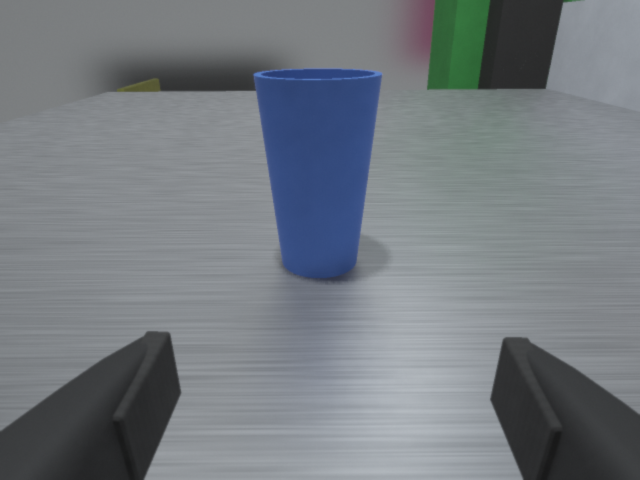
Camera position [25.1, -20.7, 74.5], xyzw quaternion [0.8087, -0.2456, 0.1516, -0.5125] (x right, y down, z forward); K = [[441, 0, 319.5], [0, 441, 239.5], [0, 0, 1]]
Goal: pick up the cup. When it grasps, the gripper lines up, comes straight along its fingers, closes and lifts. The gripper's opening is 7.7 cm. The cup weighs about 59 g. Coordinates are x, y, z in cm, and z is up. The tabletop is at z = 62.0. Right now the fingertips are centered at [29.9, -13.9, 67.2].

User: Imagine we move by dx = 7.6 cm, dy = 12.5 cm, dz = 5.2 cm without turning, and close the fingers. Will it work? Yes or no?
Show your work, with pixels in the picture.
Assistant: Open fingertips: [236, 79] and [393, 78]
Their height above the table: 10.4 cm
Way in: clear.
The fingers overlap it by 2.5 cm from their tips.
Width at the pads: 6.1 cm
Once gripped, the pads press on it about 20° from head-on.
Weight: about 59 g
Center of mass: [318, 176]
The pads can hold that.
Answer: Yes

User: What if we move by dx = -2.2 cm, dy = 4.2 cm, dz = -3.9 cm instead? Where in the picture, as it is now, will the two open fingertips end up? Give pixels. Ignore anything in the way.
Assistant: [89, 408] and [322, 413]

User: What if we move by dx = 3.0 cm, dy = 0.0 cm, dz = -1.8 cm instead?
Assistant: [284, 372] and [550, 378]

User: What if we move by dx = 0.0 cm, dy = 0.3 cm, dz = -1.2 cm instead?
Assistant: [179, 392] and [476, 398]
